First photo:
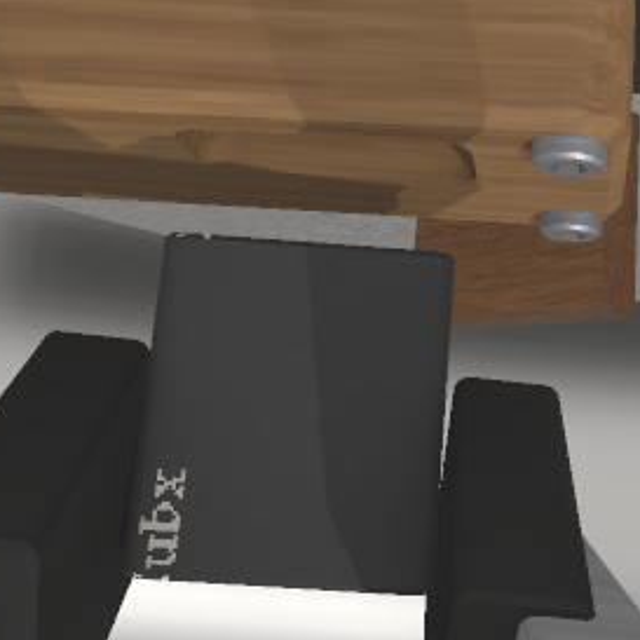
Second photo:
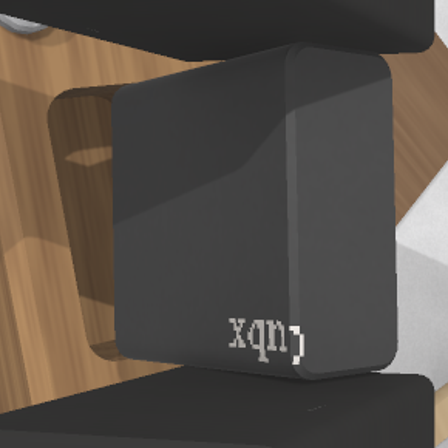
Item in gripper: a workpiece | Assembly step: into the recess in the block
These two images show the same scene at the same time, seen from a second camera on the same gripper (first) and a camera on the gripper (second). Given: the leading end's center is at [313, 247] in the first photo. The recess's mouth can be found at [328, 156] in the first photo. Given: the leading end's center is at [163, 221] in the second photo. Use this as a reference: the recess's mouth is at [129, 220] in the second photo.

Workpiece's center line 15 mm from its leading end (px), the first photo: [297, 410]
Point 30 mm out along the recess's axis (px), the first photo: [286, 478]
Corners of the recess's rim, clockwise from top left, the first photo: [164, 127], [468, 142], [479, 183], [206, 168]
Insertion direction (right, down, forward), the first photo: [0.08, -0.93, 0.35]
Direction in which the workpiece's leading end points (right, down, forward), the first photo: [0.07, -0.97, 0.24]
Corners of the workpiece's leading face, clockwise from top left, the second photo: [113, 89], [205, 97], [209, 346], [117, 355]
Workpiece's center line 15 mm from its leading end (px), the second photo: [248, 216]
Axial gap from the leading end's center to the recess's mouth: 9 mm
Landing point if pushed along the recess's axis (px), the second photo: [128, 222]
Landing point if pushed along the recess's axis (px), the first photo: [325, 156]
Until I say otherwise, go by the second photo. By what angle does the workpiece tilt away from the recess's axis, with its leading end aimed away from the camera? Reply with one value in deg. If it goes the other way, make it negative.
-7
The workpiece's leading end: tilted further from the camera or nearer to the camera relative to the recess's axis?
Nearer
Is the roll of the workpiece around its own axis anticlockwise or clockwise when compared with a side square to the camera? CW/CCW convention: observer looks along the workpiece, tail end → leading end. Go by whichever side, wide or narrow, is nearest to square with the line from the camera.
Clockwise
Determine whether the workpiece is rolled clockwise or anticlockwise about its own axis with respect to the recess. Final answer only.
Clockwise
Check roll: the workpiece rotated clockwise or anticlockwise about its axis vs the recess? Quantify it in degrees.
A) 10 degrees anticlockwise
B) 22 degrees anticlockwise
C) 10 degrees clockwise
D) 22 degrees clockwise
C
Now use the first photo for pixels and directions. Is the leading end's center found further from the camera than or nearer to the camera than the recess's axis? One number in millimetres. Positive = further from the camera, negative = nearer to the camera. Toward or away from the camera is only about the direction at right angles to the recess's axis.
0
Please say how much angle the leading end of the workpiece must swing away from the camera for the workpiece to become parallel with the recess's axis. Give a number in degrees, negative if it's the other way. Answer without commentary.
6
